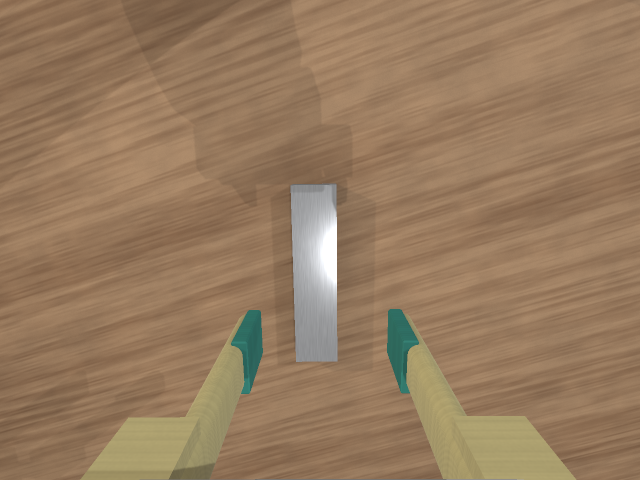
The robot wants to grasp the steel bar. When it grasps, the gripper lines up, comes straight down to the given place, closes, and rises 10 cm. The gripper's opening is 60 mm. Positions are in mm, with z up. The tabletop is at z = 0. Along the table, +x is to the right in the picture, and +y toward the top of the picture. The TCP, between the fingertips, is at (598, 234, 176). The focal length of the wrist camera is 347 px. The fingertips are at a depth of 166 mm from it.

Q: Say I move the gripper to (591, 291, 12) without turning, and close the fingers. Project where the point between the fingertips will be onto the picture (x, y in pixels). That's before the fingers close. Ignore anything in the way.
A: (317, 189)

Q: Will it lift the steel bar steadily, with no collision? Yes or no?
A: No

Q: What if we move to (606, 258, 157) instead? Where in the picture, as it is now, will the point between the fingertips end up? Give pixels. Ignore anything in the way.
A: (341, 271)
